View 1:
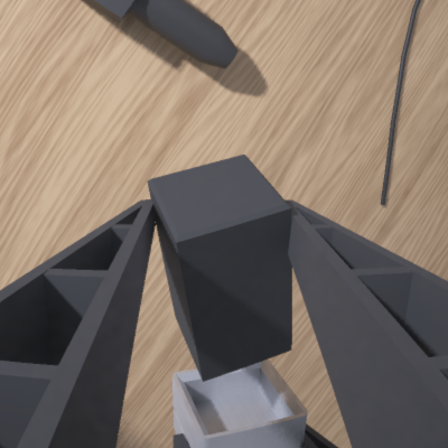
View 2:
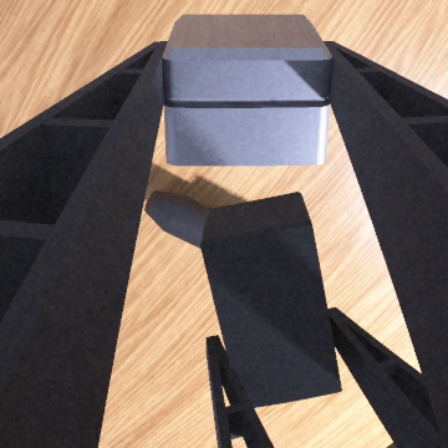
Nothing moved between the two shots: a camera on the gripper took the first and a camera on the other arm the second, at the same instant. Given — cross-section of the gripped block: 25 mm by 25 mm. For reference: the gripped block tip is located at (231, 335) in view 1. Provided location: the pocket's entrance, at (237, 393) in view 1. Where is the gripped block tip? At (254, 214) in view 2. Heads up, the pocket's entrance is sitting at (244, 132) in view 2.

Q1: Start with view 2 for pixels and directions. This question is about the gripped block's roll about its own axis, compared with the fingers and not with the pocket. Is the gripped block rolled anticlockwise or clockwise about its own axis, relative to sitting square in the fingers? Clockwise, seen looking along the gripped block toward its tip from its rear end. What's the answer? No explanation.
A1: Anticlockwise
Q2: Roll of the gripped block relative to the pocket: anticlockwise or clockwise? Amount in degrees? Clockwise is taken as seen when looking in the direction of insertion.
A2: Anticlockwise, 0.5°
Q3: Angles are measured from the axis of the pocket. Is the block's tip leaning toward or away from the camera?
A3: It's leaning away from the camera.
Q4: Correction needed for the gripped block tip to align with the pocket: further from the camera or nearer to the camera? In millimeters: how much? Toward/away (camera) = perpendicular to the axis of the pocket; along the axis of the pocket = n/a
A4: Further, 0.1 mm
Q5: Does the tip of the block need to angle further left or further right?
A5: Further right
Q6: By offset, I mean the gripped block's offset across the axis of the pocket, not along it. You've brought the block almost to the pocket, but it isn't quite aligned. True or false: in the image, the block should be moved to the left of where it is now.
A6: True
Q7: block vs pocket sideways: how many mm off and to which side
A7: 2.7 mm, right
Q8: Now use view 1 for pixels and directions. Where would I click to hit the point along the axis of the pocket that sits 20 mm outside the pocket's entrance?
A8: (239, 339)
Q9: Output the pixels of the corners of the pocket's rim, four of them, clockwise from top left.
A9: (183, 377), (260, 363), (295, 410), (209, 429)
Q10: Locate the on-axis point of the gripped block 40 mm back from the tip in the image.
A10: (218, 222)
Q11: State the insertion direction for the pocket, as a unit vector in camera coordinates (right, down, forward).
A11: [-0.02, 0.98, 0.22]
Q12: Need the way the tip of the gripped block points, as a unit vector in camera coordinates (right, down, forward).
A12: [0.10, 0.86, 0.50]
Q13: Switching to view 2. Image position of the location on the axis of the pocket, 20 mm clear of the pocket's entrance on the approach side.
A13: (243, 207)
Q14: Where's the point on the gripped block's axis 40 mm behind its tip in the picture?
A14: (283, 351)
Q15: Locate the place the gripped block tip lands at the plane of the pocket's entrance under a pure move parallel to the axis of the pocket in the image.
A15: (256, 132)
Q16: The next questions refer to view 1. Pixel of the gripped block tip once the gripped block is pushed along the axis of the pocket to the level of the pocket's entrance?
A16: (228, 396)
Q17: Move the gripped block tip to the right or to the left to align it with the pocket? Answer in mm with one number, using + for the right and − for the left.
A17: 2.4
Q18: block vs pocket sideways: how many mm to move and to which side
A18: 2.4 mm, right
